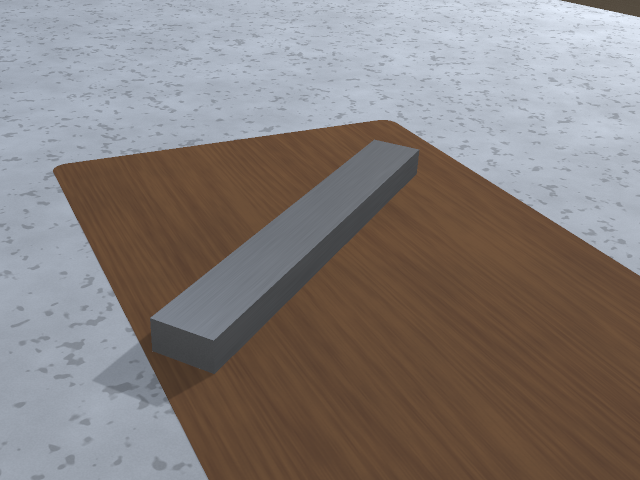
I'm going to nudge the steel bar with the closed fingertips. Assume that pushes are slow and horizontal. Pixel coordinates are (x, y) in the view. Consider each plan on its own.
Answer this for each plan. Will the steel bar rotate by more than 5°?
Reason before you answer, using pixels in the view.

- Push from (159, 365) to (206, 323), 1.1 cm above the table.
Center of mass: (312, 230)
The line of the push goes through the center of mass.
That leaves almost no lever to turn it.
Answer: No

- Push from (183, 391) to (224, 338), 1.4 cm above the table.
Center of mass: (312, 230)
The line of the push goes through the center of mass.
That leaves almost no lever to turn it.
Answer: No
